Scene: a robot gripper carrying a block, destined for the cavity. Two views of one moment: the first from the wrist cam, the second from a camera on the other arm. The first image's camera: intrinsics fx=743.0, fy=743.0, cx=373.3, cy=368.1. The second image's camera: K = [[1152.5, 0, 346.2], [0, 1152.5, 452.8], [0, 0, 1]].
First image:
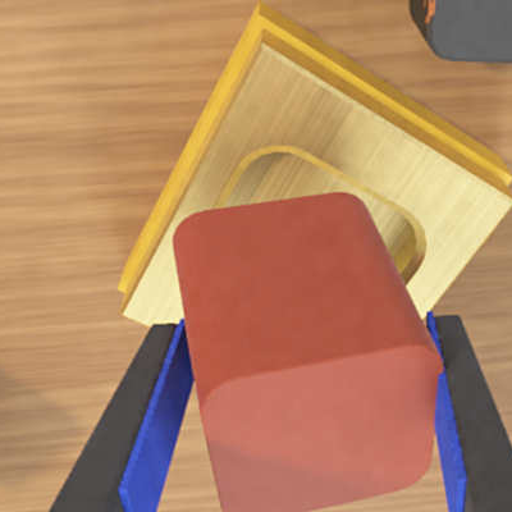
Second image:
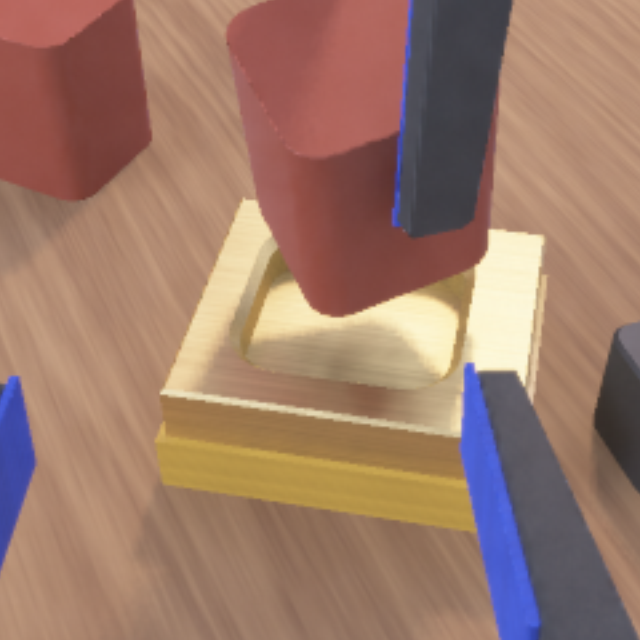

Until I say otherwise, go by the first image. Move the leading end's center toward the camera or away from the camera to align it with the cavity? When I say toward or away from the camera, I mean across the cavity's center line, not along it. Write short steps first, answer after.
The first image: leading end at [277, 280], cavity at [302, 266]
The second image: leading end at [371, 222], cavity at [355, 301]
Let g be the gap along the axis, d the offset away from the first image's camera, and s the offset to the right in the first image
s ≈ -5.1 mm
In the first image it looks 2.5 mm out along the axis: 0.49 g + 0.87 d + 0.03 s = 2.5
In the second image it looks 14.9 mm out along the axis: 0.76 g - 0.23 d - 0.61 s = 14.9
Solving: g = 14.0 mm, d = -4.9 mm
Final answer: Away

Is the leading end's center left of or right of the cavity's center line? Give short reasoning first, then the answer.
Leading end at [277, 280], cavity at [302, 266]
Gap along the axis ≈ 14.0 mm
Pushed straight in, it lands at [277, 246]
Its miss has a component of 24.3 px left
Scale that way ≈ 4.73 px/mm
Offset = 24.3 / 4.73 = 5.1 mm
Final answer: Left

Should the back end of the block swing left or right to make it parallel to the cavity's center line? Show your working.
Leading end at [277, 280]
30 mm back along its center line: [311, 390]
If it were straight, that would be at [277, 373]
The difference has a component of 33.7 px right
At about 6.05 px/mm, that's 33.7 / 6.05 = 5.6 mm
Its back end leans asin(5.6 / 30) = 11° that way, so its leading end points left
Final answer: Left

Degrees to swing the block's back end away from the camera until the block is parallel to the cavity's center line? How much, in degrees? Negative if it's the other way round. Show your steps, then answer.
Leading end at [277, 280]
30 mm back along its center line: [311, 390]
If it were straight, that would be at [277, 373]
The difference has a component of 20.3 px away from the camera
At about 4.74 px/mm, that's 20.3 / 4.74 = 4.3 mm
Its back end leans asin(4.3 / 30) = 8° that way, so its leading end points toward the camera
Final answer: -8

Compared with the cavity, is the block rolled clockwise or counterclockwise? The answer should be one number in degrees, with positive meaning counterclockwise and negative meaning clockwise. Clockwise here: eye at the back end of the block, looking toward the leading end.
34

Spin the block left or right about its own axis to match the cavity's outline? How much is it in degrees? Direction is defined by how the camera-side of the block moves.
34 degrees right

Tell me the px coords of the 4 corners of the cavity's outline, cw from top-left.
[263, 138], [433, 235], [334, 369], [174, 297]

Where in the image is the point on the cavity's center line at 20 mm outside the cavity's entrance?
[305, 317]

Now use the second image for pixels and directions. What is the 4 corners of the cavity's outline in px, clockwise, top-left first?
[278, 225], [471, 250], [445, 387], [229, 357]

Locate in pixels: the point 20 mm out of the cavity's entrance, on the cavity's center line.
[357, 218]

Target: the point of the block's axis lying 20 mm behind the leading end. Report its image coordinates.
[366, 148]

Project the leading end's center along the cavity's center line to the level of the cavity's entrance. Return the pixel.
[369, 280]

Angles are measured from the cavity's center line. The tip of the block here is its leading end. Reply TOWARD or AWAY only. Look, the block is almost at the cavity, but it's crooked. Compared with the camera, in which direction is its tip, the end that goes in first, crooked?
AWAY

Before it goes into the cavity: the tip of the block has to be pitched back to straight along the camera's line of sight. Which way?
Toward the lens

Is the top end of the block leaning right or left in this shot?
Left.

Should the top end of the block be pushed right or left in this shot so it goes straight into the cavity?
Right.
